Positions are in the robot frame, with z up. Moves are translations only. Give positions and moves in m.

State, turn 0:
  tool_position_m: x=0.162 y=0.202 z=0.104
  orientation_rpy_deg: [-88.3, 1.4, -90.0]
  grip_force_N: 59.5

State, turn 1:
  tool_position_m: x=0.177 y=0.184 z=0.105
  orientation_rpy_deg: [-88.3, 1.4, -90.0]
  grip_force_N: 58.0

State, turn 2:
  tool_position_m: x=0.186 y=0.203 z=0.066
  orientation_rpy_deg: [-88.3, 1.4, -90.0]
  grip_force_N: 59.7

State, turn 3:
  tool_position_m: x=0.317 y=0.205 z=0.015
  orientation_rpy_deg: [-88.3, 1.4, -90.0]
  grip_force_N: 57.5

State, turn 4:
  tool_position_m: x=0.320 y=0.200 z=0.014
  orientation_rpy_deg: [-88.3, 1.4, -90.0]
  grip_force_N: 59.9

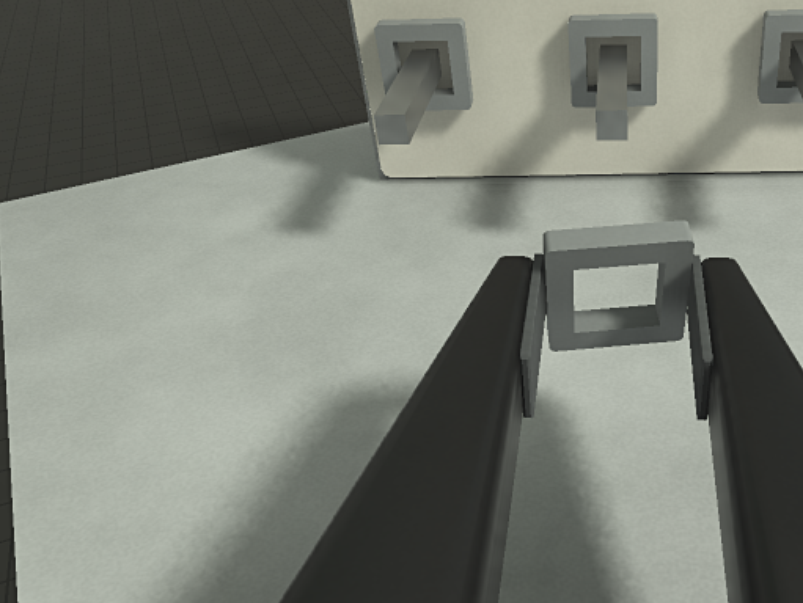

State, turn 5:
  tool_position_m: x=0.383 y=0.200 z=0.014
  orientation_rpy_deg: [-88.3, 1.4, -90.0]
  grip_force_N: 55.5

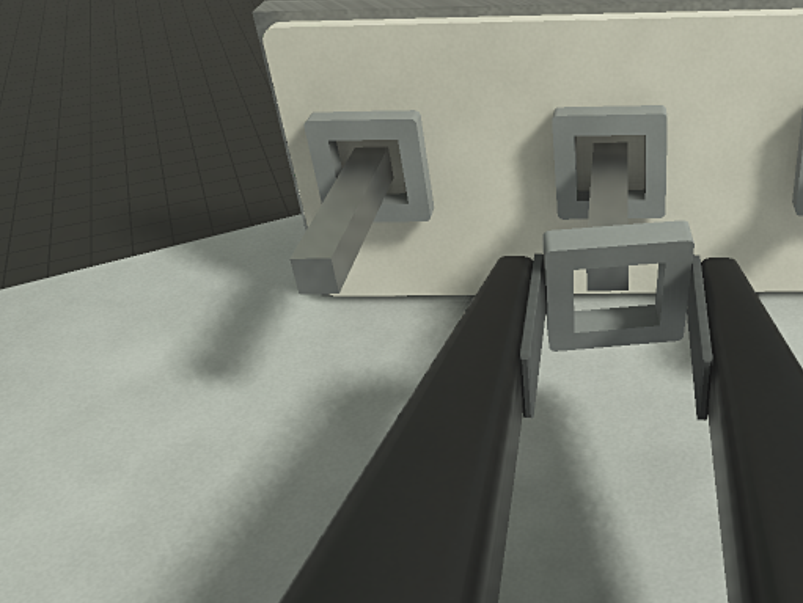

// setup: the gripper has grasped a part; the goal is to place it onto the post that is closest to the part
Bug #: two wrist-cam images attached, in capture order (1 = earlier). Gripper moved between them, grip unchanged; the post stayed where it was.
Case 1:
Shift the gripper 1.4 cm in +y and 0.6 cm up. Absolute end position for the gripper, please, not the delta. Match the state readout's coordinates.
x=0.383 y=0.214 z=0.020

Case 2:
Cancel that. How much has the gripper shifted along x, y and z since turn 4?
x=0.063 y=0.000 z=0.000
